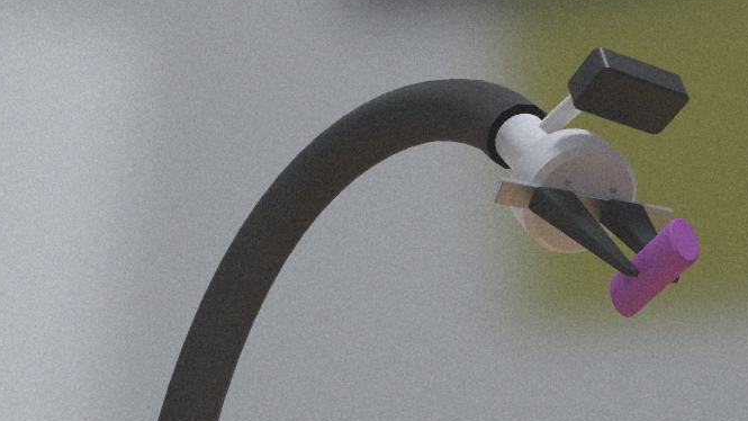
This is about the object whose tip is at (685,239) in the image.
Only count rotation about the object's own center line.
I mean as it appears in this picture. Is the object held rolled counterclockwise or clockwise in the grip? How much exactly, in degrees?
clockwise, 16°
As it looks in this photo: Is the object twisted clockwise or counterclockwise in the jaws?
clockwise
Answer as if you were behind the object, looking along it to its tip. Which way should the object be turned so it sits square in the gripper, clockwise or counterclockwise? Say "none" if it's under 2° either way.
clockwise
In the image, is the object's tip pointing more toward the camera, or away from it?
toward
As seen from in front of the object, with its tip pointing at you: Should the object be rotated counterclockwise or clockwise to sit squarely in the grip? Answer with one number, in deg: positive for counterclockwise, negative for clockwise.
16
